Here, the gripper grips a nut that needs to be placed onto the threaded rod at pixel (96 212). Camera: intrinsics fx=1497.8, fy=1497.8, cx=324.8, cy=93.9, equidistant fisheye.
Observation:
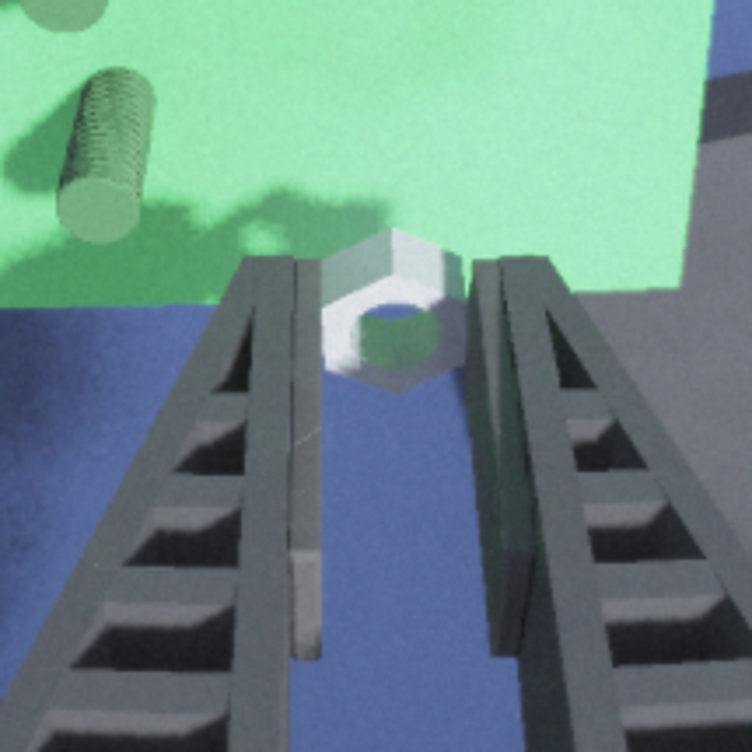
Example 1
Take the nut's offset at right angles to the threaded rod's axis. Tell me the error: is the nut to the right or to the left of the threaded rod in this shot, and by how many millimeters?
To the right, 27.6 millimeters
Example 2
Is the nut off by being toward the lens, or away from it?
Away from the lens, 5.5 mm.
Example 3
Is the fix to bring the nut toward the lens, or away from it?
Toward the lens, 5.5 mm.
